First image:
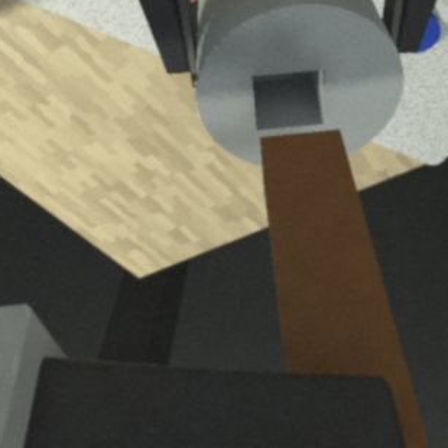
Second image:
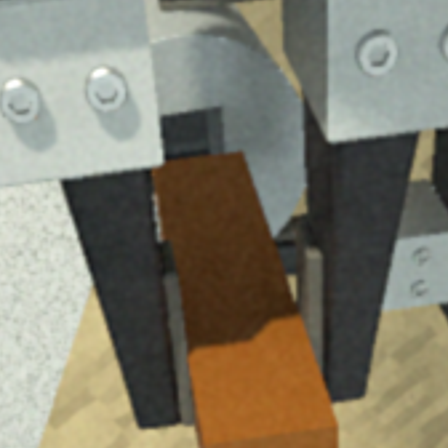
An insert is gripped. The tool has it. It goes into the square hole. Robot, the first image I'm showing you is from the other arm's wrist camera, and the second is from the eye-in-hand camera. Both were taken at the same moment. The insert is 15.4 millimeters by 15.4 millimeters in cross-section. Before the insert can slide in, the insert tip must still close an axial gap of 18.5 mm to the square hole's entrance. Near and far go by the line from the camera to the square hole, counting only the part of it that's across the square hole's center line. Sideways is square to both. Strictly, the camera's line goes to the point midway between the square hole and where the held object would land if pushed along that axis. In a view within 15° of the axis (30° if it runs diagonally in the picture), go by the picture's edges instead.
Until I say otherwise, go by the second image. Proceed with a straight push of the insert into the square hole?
No. Swing the insert's tail end 4 deg to the right, pivoting on its tip. Then guide it straight in.

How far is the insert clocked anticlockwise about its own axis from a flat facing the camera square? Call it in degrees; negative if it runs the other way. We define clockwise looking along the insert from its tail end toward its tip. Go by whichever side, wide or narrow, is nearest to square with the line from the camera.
-8

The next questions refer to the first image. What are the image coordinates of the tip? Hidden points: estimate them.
(300, 159)

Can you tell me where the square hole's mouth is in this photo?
(289, 101)

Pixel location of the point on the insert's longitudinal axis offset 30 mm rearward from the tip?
(327, 301)

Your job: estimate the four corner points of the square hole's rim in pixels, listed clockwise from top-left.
(252, 76), (324, 69), (323, 124), (256, 130)

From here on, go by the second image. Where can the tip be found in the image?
(201, 199)

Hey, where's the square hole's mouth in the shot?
(183, 155)

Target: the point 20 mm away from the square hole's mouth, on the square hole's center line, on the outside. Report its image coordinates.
(203, 203)

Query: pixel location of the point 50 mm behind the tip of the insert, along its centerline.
(245, 372)

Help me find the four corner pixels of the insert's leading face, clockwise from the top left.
(151, 163), (242, 150), (247, 234), (161, 246)

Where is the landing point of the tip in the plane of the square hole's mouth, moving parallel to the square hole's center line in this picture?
(182, 155)

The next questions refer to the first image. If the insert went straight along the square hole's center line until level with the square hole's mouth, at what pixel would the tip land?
(289, 101)

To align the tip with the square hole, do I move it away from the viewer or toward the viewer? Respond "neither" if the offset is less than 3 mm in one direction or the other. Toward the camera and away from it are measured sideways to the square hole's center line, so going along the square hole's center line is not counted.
neither
